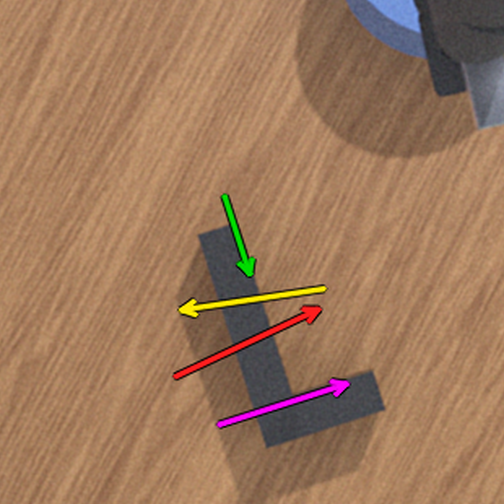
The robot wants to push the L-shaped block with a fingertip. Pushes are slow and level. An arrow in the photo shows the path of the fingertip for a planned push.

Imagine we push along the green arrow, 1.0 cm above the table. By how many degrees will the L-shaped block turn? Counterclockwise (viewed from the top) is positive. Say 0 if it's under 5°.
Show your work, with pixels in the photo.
The push goes from (224, 196) to (249, 273).
In the photo, it goes mostly down.
The center of mass is at (275, 352).
The push's line passes through the center of mass.
Pushing down, through the center of mass, slides it with almost no turn.
Answer: 0
